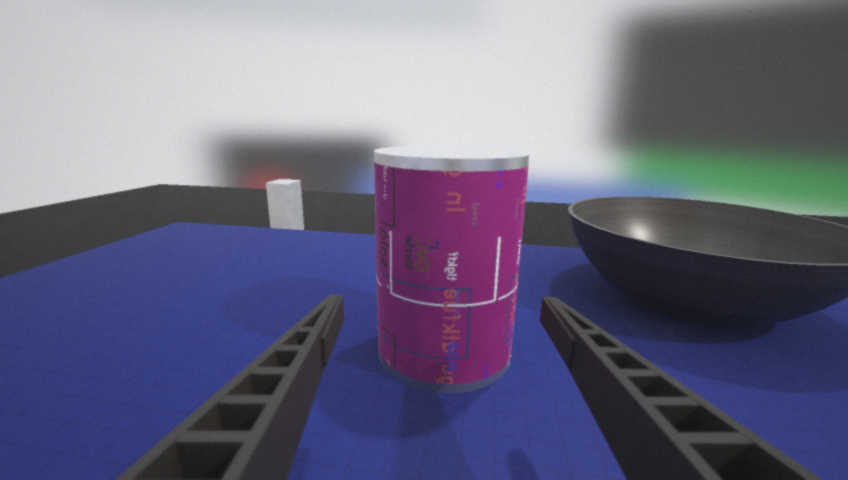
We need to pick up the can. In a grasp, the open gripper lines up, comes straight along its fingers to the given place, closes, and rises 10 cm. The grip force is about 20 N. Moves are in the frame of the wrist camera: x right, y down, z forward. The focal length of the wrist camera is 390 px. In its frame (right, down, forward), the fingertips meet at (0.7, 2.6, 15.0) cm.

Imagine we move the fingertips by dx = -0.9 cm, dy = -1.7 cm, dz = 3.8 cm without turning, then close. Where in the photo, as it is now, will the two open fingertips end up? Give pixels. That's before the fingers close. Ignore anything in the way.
(342, 259) and (499, 260)

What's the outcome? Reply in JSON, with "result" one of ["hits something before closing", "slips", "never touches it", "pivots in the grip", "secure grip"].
{"result": "hits something before closing"}
